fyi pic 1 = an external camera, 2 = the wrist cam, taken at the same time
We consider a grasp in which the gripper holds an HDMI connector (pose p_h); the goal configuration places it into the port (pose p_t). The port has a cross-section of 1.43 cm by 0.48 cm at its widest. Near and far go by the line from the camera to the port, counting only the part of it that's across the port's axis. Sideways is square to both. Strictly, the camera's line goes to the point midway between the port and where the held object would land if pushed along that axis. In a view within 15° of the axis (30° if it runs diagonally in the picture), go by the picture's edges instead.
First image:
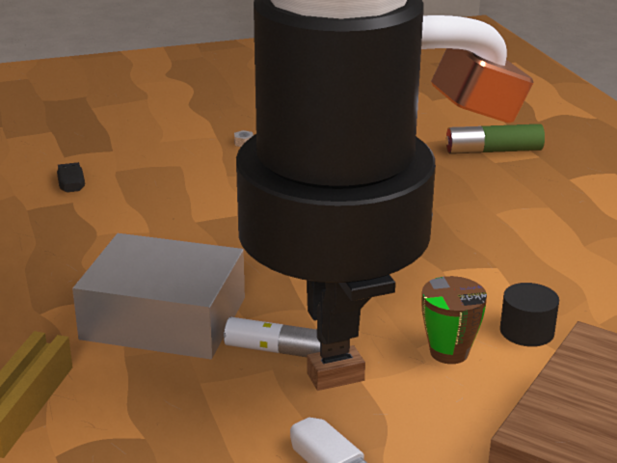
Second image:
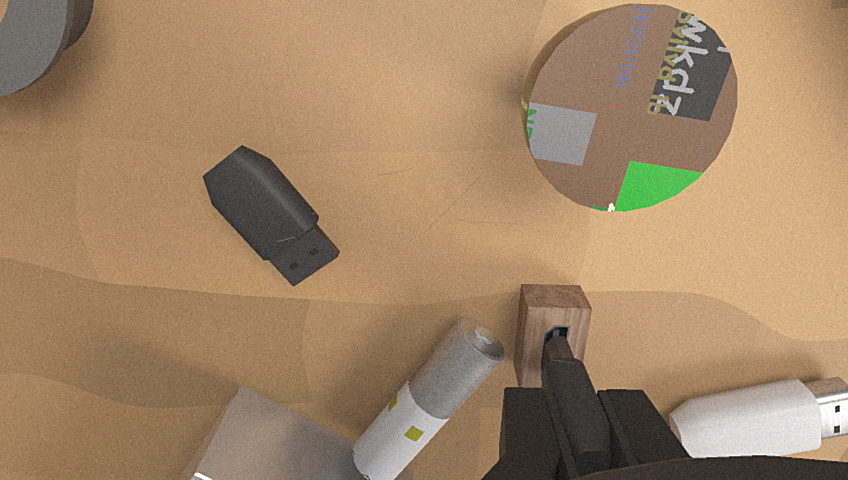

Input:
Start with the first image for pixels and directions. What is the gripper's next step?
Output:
Move the HDMI connector 0.001 m right and 0.001 m to the near side. Then guide it straight in.
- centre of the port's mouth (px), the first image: (336, 357)
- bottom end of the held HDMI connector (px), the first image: (334, 353)
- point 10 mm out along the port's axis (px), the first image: (336, 340)
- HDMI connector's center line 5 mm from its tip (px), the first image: (334, 344)
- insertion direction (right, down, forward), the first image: [-0.01, 0.87, 0.49]
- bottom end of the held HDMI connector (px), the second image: (552, 360)
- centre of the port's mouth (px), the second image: (554, 352)
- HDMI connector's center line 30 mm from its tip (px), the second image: (587, 463)
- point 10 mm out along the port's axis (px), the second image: (563, 379)
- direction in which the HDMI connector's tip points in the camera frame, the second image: [0.01, -0.40, 0.91]
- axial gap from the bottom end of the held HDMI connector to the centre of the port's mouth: 0.002 m
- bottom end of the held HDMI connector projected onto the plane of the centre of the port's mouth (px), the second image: (550, 355)
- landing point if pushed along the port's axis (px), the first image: (334, 357)
